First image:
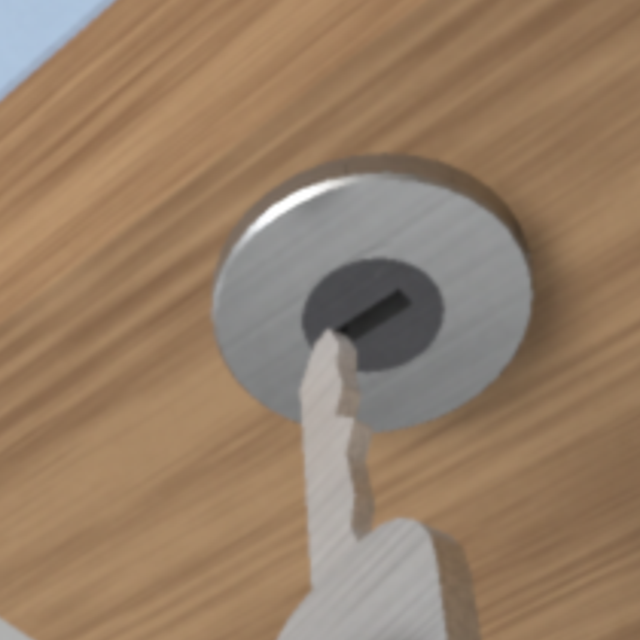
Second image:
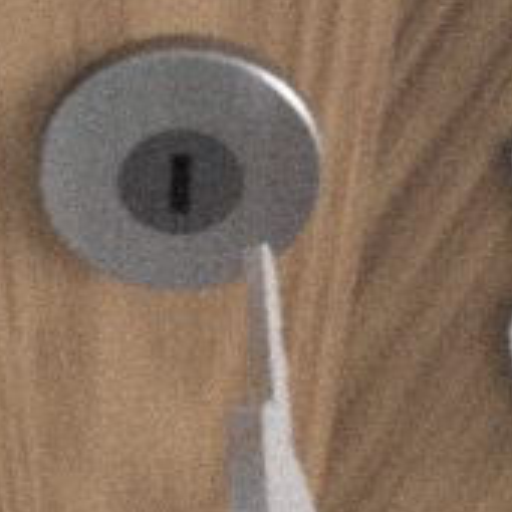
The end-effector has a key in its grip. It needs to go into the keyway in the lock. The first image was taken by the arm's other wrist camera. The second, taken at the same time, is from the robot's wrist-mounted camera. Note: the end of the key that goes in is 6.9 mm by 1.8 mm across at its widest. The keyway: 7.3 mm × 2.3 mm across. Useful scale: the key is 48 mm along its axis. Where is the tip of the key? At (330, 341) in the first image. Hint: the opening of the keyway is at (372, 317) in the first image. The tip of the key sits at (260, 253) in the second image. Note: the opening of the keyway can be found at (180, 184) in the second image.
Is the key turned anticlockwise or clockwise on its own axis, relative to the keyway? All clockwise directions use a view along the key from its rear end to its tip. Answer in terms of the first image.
Anticlockwise

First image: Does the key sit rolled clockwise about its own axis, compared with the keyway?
No

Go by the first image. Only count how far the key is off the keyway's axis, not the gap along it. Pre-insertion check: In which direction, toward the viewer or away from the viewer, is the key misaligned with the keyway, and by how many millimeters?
Toward the viewer, 6.6 mm

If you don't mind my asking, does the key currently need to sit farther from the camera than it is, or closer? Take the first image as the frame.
farther

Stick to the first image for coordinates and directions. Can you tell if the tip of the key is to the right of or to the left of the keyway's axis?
Left

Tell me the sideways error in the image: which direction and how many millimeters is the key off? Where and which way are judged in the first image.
Left, 3.8 mm
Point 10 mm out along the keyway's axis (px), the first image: (380, 391)
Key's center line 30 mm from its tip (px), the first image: (353, 619)
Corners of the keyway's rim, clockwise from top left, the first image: (332, 330), (398, 287), (413, 303), (347, 345)
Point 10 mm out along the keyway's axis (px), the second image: (182, 247)
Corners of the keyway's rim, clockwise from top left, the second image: (169, 153), (192, 153), (191, 213), (169, 213)
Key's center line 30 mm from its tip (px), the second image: (279, 491)
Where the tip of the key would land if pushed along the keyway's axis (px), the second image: (255, 186)
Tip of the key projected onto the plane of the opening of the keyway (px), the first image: (324, 262)
